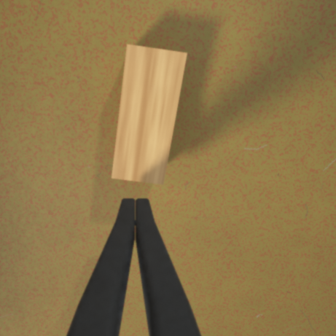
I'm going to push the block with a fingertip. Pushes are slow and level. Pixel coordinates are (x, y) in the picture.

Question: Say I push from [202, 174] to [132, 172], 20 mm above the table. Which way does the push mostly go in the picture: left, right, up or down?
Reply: left

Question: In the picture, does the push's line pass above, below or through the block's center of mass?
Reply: Below it

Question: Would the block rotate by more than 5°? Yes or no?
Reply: Yes
